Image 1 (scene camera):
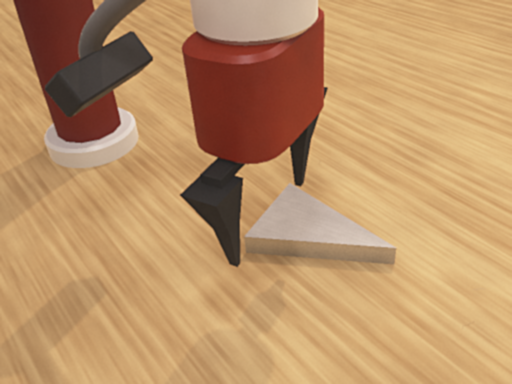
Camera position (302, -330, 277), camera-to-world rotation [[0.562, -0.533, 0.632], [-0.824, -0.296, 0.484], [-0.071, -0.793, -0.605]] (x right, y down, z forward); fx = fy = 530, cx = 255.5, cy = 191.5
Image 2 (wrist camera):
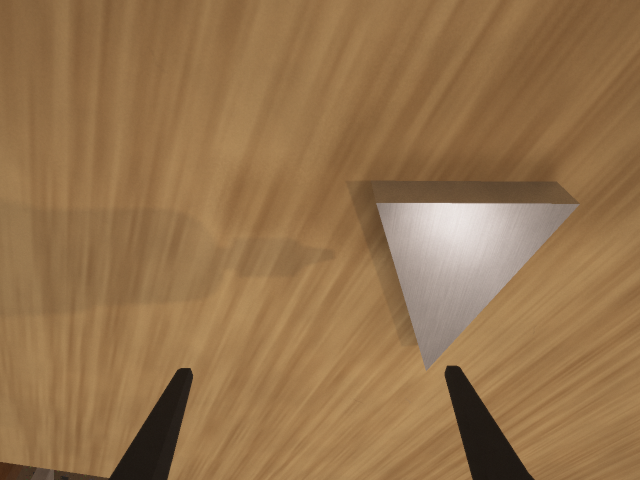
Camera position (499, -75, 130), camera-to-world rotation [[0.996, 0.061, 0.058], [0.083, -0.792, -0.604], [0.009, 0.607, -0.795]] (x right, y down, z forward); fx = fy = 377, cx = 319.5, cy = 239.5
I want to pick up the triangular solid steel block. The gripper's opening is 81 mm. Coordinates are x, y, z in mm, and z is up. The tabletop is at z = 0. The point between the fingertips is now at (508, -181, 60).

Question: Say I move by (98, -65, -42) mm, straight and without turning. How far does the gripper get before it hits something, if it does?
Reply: All the way
